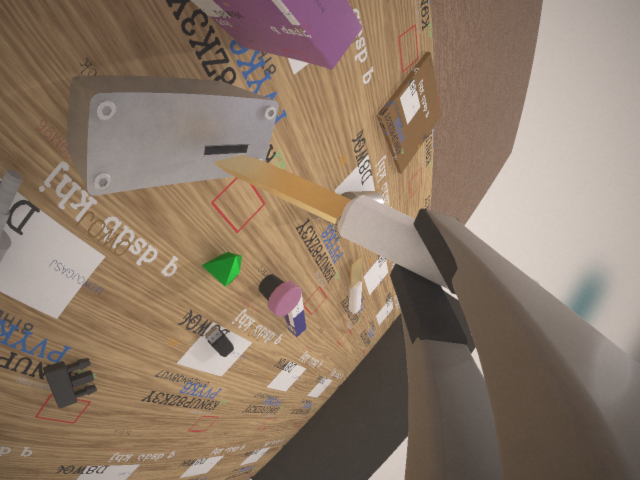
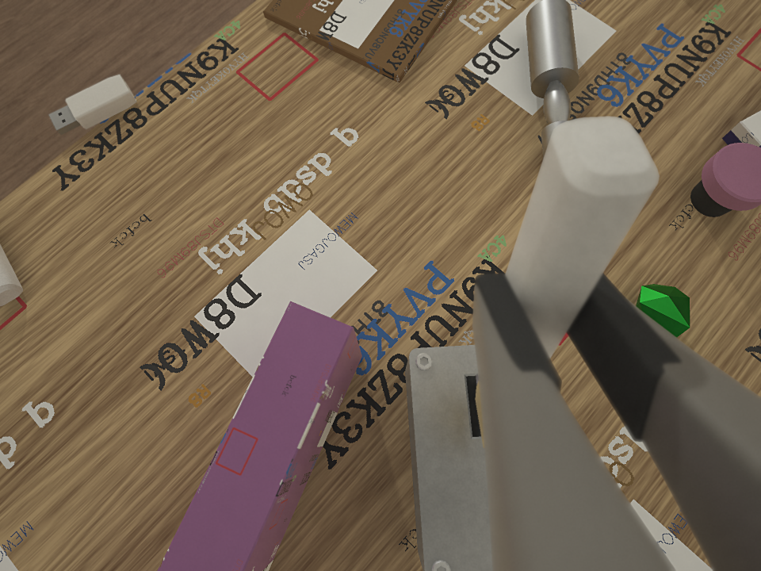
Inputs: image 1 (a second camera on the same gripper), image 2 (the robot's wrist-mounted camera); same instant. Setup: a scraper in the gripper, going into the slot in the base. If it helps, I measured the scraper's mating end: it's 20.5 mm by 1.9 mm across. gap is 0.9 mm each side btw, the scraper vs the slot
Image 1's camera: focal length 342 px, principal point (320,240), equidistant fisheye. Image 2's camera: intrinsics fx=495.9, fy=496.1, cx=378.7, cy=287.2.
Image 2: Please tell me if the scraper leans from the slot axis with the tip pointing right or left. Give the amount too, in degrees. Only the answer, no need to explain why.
Right, 0.3°
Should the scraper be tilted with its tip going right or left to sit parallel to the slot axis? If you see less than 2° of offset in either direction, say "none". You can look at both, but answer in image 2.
none
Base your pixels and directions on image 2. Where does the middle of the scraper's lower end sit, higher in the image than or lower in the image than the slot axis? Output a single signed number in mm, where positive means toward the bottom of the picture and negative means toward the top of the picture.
6.5
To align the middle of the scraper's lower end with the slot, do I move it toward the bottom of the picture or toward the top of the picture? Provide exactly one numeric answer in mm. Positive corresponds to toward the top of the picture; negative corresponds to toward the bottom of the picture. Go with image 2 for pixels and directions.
6.5
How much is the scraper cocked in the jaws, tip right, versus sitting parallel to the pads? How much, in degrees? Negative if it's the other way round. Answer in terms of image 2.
-0.6
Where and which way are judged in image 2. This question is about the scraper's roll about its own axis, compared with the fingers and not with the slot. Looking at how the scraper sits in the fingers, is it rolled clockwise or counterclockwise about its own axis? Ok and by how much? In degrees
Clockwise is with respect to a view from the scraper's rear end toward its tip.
Counterclockwise, 0.1°
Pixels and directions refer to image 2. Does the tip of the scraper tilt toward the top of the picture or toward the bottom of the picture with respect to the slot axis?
Down
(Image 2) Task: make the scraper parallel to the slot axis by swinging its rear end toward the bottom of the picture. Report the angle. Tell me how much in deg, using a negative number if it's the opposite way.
16.5
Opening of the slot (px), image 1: (227,150)
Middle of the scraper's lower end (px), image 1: (228,158)
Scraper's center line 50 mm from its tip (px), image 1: (344,211)
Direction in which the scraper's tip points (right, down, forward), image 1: [-0.87, -0.43, 0.24]
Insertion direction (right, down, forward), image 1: [-0.72, -0.50, 0.48]
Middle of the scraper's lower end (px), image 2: (480,422)
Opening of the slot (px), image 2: (474,405)
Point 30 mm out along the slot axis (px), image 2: (490,399)
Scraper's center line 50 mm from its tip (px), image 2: (508,361)
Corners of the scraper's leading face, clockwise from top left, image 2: (475,399), (477,399), (486,447), (483,448)
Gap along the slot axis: 10.3 mm
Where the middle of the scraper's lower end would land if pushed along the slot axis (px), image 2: (475,423)
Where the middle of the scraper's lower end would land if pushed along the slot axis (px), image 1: (215,150)
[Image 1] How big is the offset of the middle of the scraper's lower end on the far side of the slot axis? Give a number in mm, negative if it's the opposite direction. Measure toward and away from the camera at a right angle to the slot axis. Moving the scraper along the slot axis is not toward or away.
-6.0
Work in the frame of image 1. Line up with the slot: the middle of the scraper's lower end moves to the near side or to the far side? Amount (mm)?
Far side, 6.0 mm
